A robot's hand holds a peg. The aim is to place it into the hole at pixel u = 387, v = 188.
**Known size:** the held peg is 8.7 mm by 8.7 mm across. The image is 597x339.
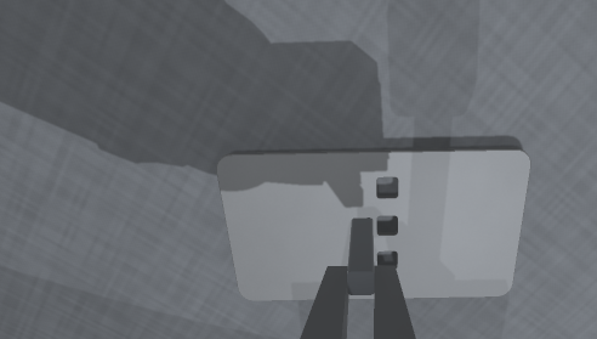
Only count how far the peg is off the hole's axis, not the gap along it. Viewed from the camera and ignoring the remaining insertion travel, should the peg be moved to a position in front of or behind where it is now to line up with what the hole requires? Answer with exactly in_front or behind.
in_front
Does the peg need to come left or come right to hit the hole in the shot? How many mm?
Right, 11.0 mm
